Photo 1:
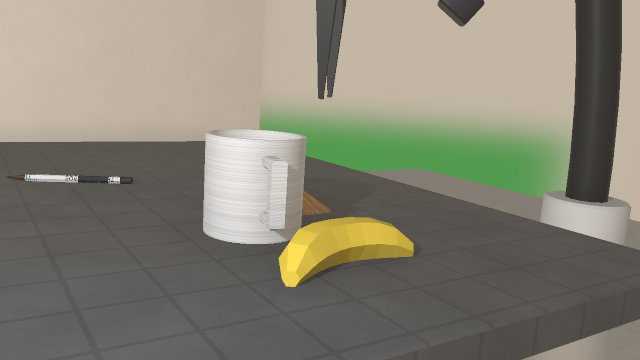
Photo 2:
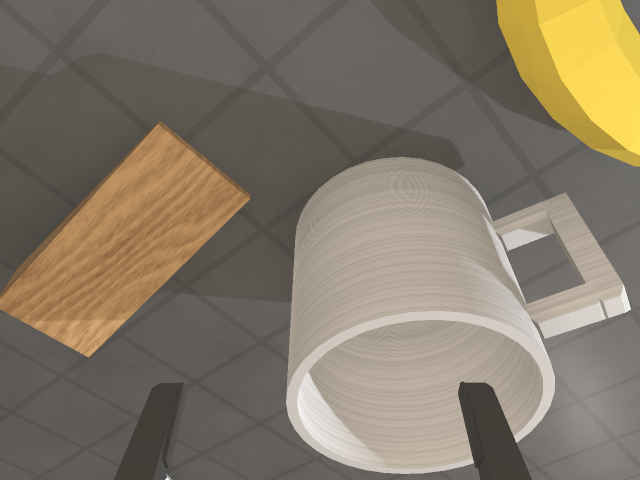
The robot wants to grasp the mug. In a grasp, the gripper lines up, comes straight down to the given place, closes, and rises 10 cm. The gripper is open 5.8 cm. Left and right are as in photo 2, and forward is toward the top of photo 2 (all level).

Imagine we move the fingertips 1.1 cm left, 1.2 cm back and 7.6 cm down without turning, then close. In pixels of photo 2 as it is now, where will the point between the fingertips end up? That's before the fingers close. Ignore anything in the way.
(288, 220)

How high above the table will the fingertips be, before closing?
4.0 cm

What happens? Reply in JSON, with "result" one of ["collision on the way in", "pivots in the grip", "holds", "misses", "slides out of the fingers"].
{"result": "collision on the way in"}
